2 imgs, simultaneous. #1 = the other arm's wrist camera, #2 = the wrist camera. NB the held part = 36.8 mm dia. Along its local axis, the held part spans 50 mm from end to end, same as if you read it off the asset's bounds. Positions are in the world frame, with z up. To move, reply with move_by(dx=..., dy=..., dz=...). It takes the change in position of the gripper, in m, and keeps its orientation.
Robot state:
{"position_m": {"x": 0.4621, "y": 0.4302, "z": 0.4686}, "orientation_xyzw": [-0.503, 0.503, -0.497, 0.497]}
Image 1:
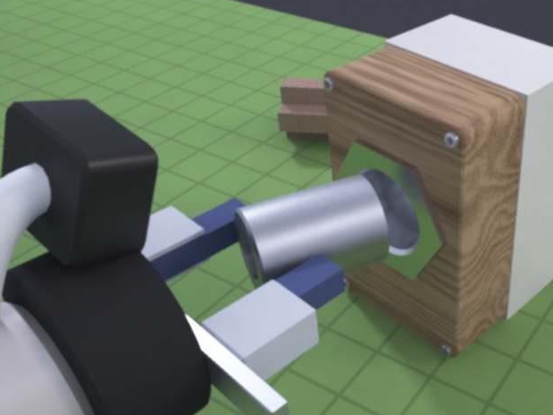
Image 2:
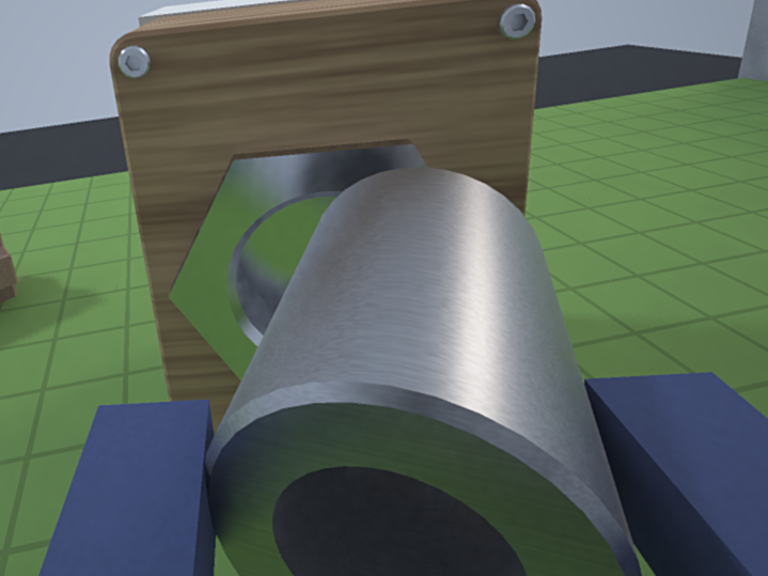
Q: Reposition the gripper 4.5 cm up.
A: move_by(dx=0.0000, dy=0.0000, dz=0.0450)
